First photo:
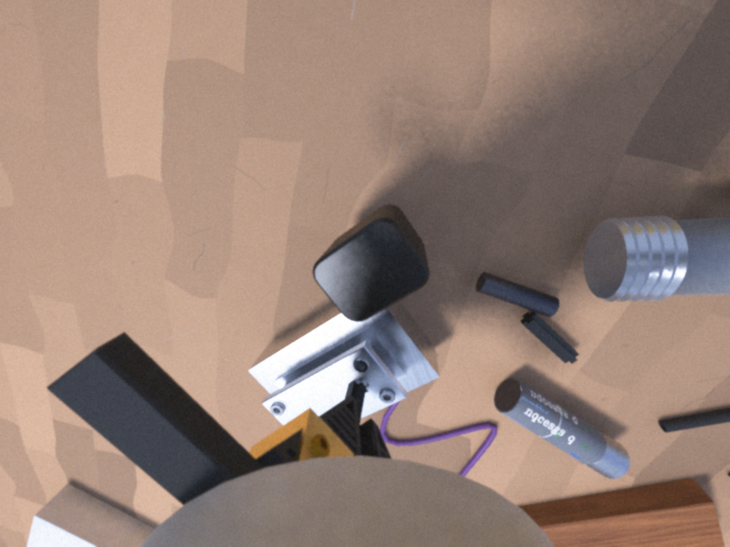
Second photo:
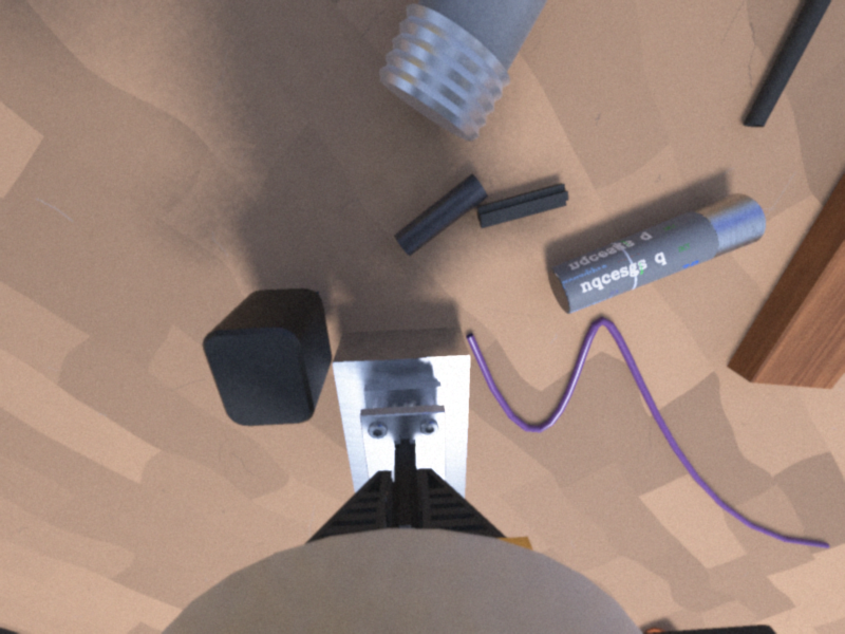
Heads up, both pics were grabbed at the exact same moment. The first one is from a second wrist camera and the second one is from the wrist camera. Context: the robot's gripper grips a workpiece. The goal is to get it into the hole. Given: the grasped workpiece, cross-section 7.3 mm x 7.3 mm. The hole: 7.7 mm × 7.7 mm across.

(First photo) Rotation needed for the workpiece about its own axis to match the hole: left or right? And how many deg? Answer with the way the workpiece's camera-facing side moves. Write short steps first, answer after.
Across its tip, its midline runs from (351, 381) to (362, 394)
Matched to the hole, that would run from (351, 381) to (362, 394)
So it's rolled about 0°
=> 0 degrees
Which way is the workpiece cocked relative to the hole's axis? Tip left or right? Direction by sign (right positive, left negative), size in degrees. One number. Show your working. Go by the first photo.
Tip at (356, 388)
10 mm back along its center line: (352, 407)
If it were straight, that would be at (352, 407)
The difference has a component of 0.0 px right
At about 2.74 px/mm, that's 0.0 / 2.74 = 0.0 mm
Its rear end leans asin(0.0 / 10) = 0° that way
=> 0
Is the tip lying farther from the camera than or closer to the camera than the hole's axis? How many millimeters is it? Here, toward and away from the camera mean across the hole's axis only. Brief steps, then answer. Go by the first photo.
The first photo: tip at (356, 388), hole at (359, 386)
The second photo: tip at (405, 446), hole at (405, 443)
Let g be the gap along the axis, d the offset away from the first photo's camera, and s the offset to the right in the first photo
s ≈ -0.9 mm
In the first photo it looks 0.8 mm out along the axis: 0.68 g + 0.73 d = 0.8
In the second photo it looks 0.1 mm across the axis (right is positive): 0.72 d + 0.69 s = 0.1
Solving: g = 0.1 mm, d = 1.0 mm
=> Farther, 1.0 mm
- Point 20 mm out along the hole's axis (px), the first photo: (350, 429)
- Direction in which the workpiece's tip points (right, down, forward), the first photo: [0.14, -0.35, 0.93]
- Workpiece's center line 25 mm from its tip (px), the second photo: (405, 517)
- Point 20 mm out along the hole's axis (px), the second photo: (405, 497)
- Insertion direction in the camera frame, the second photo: [-0.04, -0.44, 0.90]
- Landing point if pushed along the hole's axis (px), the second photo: (405, 446)
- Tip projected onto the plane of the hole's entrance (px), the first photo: (356, 387)
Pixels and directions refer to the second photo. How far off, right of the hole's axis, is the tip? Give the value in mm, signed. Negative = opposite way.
0.1
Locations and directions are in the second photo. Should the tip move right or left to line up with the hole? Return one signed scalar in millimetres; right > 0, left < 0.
-0.1
